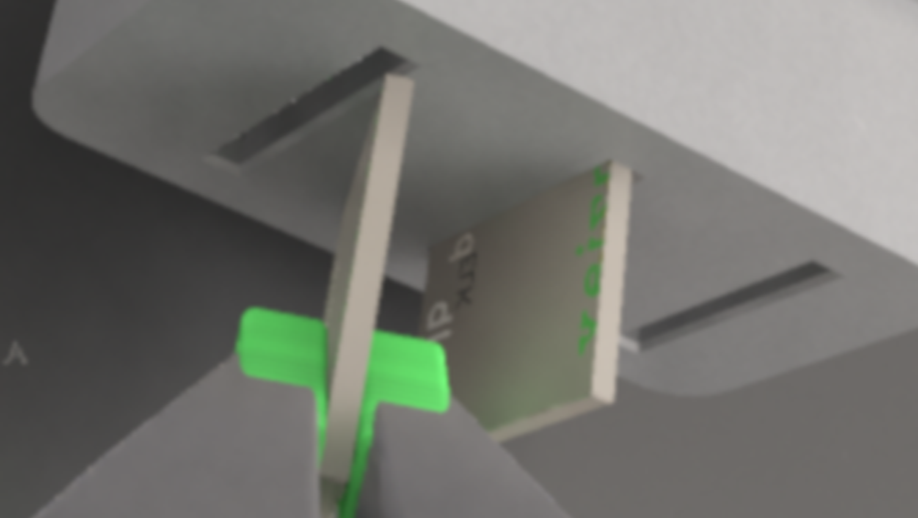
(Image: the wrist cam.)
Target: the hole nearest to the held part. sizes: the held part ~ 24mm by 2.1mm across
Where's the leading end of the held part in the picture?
(376, 150)
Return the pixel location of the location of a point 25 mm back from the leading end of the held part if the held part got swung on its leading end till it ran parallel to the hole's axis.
(331, 445)
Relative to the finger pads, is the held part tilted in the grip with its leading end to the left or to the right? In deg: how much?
right, 1°
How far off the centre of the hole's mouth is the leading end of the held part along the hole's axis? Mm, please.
0.3 mm
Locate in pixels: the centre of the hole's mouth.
(304, 115)
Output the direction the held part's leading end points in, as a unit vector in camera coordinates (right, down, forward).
[0.16, -0.85, 0.51]
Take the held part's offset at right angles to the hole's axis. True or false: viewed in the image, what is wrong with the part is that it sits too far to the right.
True
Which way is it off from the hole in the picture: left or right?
Right
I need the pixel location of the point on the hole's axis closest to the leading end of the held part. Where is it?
(304, 118)
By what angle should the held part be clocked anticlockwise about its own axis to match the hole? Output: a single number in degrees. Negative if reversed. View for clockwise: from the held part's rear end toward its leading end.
-27
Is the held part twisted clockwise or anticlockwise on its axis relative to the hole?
anticlockwise
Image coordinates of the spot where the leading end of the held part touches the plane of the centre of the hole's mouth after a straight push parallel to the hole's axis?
(376, 147)
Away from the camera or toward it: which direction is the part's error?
Away from the camera.
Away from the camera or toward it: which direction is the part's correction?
Toward the camera.
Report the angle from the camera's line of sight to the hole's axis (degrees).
61°
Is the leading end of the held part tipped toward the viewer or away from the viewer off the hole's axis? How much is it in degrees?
away, 1°
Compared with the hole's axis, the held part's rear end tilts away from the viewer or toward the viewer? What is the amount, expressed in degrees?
toward, 1°
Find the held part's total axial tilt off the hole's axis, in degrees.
1°
